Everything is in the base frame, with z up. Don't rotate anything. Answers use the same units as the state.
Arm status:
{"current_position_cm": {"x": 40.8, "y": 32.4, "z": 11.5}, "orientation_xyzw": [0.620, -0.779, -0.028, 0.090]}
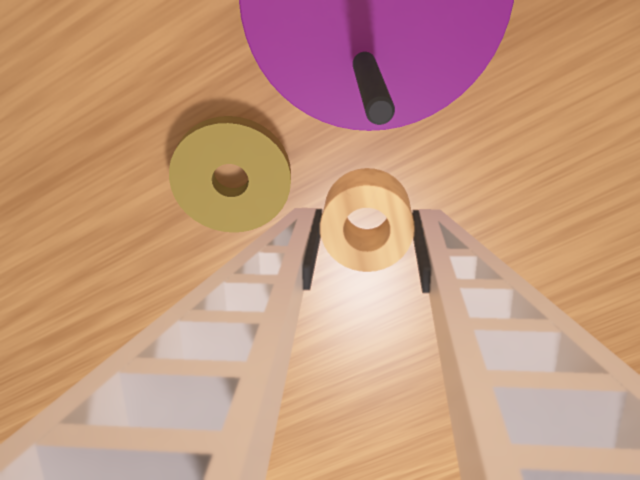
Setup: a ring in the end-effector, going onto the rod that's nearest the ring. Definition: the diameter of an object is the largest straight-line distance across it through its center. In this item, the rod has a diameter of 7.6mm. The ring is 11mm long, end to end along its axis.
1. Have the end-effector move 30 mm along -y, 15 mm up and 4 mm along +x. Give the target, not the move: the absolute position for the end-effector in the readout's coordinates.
{"x": 41.2, "y": 29.4, "z": 13.0}
